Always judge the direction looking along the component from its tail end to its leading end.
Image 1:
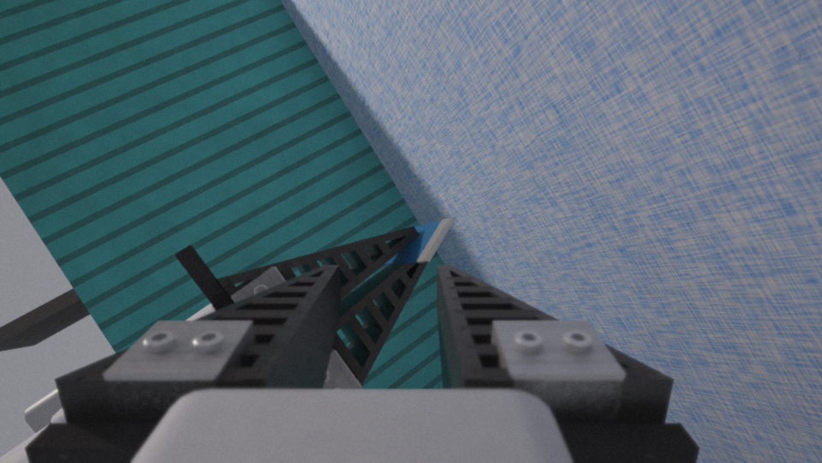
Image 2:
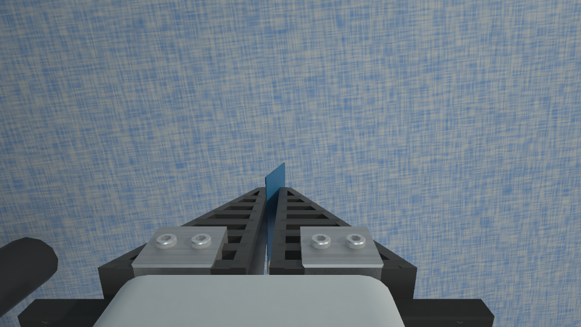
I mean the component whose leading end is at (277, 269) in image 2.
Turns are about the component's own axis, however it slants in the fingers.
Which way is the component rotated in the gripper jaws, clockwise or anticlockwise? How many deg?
20 degrees clockwise
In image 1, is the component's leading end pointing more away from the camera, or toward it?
Toward
